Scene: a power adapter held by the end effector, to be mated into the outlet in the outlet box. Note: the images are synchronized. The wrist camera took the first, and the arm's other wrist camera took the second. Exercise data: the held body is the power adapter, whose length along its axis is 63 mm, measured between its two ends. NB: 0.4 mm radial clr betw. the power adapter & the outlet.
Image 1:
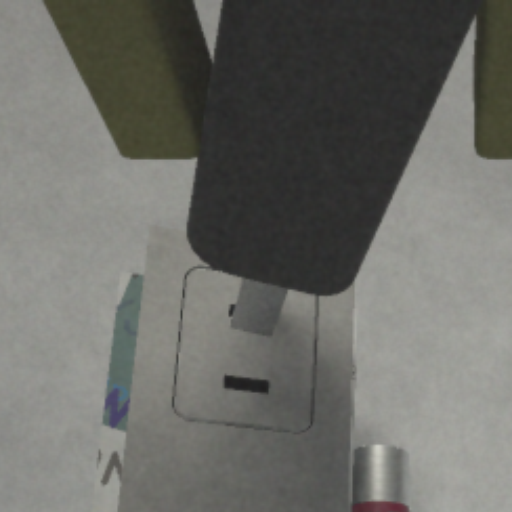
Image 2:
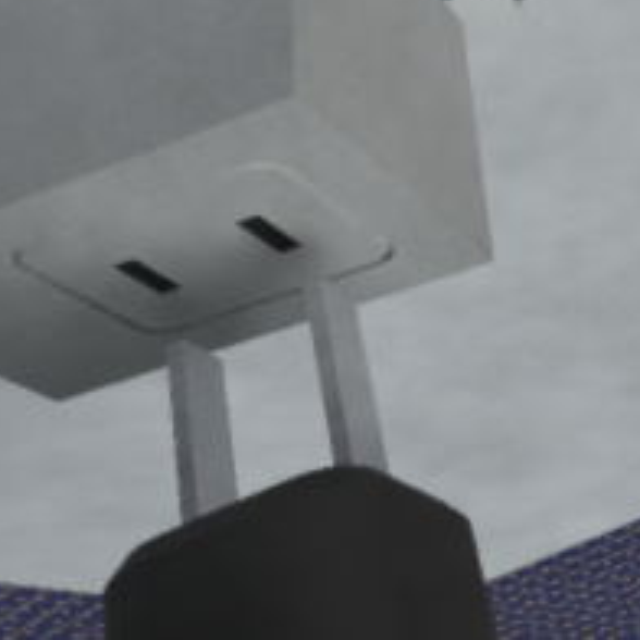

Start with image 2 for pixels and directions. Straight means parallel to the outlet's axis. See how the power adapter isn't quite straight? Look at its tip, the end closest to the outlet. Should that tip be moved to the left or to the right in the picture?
Right

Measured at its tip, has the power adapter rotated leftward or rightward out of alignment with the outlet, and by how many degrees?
Leftward, 8°

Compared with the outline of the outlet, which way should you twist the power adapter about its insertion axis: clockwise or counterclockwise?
Twist it counterclockwise.

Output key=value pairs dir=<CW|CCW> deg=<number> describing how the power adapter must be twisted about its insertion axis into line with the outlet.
dir=CCW deg=3

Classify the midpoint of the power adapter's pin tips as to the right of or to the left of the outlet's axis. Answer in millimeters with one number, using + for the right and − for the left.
5

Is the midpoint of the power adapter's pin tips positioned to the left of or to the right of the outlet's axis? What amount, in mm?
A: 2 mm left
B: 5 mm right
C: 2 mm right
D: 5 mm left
B

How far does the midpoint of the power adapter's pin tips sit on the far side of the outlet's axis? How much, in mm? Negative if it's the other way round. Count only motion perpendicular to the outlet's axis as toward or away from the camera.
-3

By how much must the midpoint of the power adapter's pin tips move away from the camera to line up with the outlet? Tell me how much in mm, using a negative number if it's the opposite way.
3
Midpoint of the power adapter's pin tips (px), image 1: [255, 296]
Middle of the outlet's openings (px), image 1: [249, 348]
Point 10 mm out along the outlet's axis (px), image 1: [255, 318]
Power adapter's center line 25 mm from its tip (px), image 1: [289, 180]
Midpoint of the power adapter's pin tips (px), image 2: [260, 318]
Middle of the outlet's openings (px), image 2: [207, 256]
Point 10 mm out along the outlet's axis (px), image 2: [203, 375]
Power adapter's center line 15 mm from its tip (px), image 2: [289, 519]
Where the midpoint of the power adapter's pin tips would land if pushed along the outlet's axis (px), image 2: [261, 237]
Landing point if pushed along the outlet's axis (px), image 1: [250, 317]

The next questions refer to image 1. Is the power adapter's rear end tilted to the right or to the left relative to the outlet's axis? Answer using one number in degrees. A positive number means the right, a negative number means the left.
3
